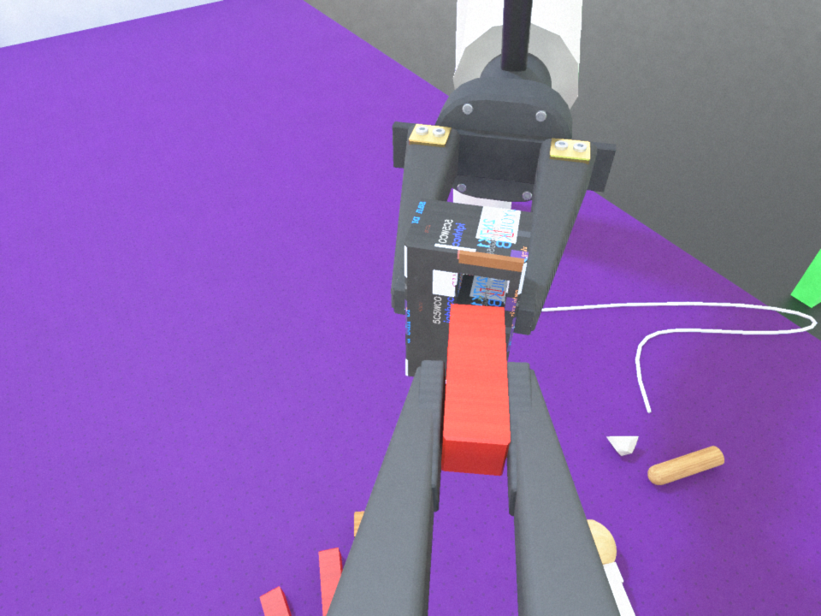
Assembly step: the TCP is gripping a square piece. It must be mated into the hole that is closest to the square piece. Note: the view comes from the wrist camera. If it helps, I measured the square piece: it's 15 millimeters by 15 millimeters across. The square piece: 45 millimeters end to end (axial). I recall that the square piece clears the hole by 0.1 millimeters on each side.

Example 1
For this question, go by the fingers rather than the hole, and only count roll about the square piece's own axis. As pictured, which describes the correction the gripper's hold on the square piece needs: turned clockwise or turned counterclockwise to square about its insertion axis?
It needs to be turned counterclockwise.
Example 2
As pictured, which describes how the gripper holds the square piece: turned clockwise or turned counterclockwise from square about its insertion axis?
It's held turned clockwise from square.
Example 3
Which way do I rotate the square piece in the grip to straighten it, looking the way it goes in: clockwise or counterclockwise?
counterclockwise
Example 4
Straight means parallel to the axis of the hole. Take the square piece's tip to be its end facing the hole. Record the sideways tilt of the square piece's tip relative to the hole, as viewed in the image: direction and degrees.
Left, 8°
